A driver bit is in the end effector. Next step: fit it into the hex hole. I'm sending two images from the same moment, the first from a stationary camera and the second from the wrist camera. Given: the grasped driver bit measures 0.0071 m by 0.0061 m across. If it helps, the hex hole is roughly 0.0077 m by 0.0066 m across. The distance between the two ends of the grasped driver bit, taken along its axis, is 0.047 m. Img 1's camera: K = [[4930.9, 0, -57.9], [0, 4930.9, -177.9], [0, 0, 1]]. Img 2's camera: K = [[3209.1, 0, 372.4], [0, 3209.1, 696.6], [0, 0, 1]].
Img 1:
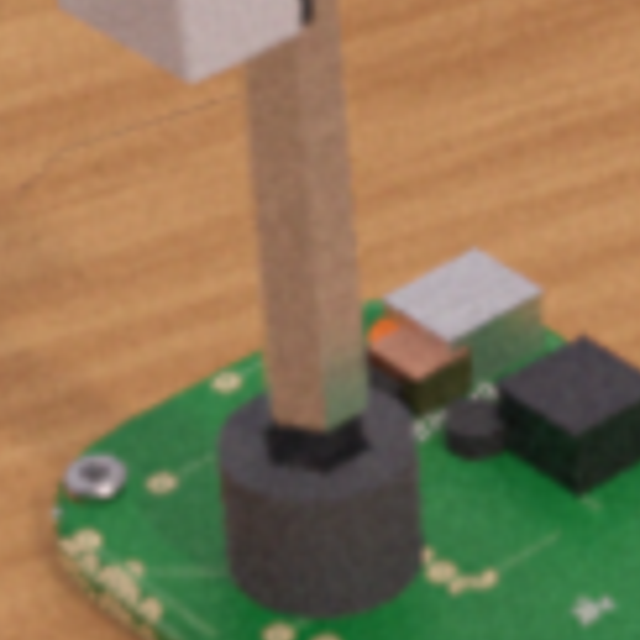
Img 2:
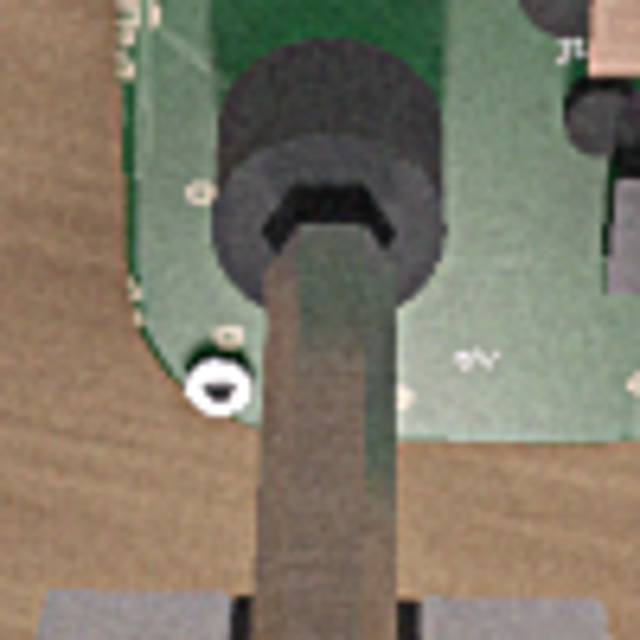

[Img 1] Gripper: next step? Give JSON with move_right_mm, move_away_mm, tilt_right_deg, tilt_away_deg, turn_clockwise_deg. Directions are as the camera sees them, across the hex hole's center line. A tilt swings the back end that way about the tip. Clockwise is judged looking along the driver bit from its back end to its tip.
{"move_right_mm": -0.2, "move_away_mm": 0.0, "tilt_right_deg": 0, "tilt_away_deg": 0, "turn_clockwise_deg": 0}
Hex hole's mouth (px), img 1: [316, 440]
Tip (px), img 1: [317, 402]
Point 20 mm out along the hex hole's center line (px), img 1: [296, 183]
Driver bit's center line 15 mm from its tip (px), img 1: [301, 210]
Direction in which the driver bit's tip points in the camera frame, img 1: [0.10, 0.87, 0.49]
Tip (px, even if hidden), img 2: [332, 266]
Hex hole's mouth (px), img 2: [328, 232]
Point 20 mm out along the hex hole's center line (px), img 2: [324, 466]
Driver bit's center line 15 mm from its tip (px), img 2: [328, 442]
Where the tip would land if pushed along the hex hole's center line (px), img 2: [332, 234]
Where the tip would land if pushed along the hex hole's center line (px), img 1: [320, 439]
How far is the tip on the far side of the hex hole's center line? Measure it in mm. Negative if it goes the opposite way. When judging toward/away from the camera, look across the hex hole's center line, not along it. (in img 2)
0.1
